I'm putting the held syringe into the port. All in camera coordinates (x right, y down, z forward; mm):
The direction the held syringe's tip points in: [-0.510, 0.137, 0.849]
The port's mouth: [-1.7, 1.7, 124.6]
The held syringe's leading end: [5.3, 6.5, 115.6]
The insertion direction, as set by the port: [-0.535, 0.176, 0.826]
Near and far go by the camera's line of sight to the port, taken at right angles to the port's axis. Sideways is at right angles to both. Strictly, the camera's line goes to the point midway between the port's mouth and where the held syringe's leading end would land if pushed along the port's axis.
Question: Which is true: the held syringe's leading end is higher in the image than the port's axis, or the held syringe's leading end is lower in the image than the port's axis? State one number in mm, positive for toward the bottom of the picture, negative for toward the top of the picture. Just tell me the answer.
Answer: +6.7
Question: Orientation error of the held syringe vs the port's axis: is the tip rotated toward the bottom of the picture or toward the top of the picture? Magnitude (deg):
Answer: Up, 2 degrees
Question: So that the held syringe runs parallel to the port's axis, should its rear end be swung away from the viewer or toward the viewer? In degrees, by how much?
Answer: Away, 2 degrees
